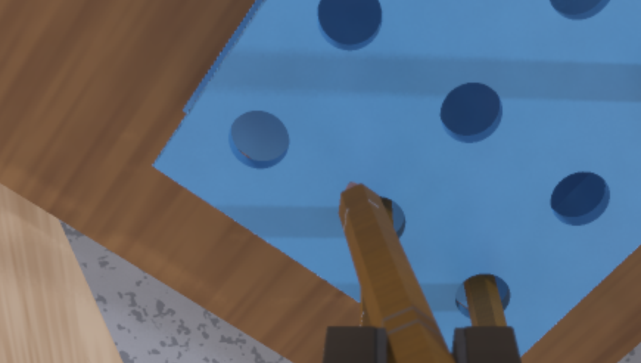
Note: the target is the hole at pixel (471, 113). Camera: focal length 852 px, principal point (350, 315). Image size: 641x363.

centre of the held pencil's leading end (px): (350, 183)
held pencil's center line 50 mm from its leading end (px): (383, 269)
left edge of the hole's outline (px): (440, 118)
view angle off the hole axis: 20°
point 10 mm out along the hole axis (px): (475, 127)
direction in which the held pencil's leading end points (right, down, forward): [-0.11, -0.44, 0.89]
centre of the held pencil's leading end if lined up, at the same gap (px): (485, 157)
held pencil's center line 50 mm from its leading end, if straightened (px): (346, 298)
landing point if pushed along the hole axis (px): (352, 137)

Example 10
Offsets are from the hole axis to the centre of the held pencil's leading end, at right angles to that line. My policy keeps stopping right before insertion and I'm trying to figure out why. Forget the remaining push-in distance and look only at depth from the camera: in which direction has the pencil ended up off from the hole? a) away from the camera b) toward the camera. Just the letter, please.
a

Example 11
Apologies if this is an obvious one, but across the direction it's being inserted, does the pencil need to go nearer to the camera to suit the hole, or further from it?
nearer

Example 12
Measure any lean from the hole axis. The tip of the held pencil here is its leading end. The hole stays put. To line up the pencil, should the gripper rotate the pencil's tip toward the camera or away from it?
Rotate the tip 5° toward the camera.

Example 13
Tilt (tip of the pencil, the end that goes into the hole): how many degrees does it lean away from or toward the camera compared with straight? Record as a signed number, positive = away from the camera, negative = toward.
5°

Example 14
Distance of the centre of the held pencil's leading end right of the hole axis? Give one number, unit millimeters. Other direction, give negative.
-30.2

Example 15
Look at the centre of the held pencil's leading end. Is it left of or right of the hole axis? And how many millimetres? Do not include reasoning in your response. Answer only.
left, 30.2 mm
